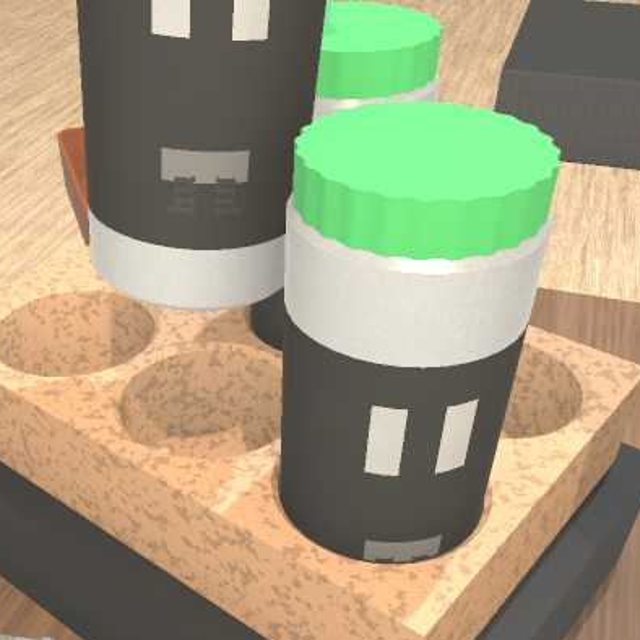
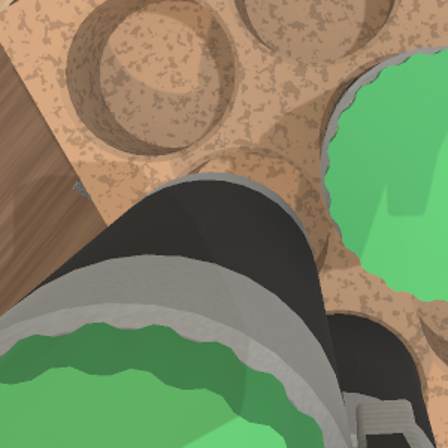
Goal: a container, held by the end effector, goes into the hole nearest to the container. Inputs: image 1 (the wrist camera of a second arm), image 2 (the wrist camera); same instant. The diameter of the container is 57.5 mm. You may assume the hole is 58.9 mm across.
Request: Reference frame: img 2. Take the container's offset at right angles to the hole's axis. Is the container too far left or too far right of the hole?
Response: left
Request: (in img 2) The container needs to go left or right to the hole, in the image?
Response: Right
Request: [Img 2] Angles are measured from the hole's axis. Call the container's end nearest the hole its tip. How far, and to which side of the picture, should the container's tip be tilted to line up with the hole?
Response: 5° to the right
